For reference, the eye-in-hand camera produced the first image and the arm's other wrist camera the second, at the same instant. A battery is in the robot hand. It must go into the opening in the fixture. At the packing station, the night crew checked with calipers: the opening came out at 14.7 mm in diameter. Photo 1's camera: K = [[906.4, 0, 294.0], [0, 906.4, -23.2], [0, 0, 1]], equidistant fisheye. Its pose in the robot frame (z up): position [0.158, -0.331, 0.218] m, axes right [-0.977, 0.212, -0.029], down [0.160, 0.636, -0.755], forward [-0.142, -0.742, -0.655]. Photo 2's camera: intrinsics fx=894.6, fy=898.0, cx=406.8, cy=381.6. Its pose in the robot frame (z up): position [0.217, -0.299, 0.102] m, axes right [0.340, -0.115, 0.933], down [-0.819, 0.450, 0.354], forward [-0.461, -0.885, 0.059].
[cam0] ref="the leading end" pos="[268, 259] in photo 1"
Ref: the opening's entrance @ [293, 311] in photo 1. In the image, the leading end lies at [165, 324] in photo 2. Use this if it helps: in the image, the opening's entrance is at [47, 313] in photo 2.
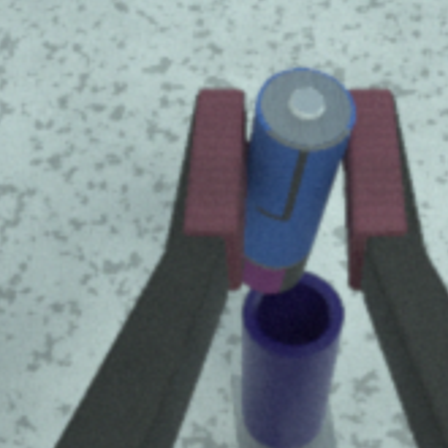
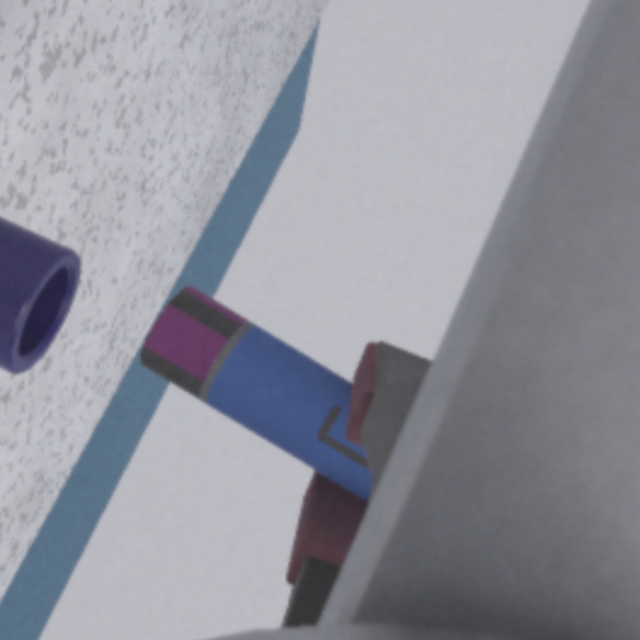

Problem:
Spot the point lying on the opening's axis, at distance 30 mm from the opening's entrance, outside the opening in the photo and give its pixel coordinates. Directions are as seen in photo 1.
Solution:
[300, 229]

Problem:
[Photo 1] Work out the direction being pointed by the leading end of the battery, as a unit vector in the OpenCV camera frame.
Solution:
[-0.13, 0.68, 0.72]

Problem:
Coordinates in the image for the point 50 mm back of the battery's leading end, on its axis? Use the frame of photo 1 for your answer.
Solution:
[306, 106]

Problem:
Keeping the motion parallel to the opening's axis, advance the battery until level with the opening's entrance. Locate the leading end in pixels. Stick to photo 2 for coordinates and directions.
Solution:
[65, 278]

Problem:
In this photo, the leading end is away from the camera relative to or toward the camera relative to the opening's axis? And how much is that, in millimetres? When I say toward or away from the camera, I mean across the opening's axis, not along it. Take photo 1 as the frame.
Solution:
Away, 1.9 mm

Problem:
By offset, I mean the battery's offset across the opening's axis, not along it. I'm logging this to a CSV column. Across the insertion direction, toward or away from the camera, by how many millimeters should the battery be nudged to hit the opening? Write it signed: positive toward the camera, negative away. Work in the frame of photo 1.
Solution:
1.9

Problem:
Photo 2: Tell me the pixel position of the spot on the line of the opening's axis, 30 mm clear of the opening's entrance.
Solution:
[231, 396]

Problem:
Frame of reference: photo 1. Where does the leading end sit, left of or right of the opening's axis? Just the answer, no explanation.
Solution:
Left

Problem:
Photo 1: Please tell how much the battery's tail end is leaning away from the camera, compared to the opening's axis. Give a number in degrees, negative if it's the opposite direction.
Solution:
-6

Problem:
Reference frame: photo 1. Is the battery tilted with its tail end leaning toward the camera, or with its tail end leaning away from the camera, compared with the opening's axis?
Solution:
Toward

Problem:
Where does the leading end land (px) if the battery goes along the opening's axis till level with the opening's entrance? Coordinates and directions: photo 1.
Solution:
[266, 301]

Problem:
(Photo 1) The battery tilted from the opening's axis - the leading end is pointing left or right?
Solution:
Left

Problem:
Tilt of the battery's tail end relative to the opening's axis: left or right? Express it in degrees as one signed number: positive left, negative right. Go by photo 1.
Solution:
-5

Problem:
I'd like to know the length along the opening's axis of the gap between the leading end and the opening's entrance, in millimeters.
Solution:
16.4 mm
